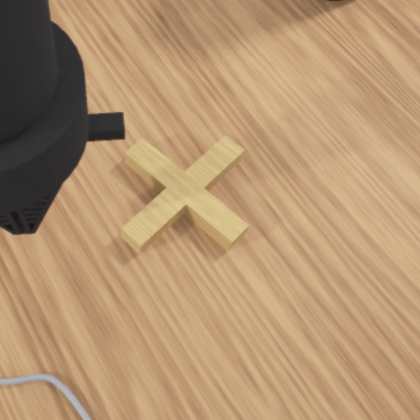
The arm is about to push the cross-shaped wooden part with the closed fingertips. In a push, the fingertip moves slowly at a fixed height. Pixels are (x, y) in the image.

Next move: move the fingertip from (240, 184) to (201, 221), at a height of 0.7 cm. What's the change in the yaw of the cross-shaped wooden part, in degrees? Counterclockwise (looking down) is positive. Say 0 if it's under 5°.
-28
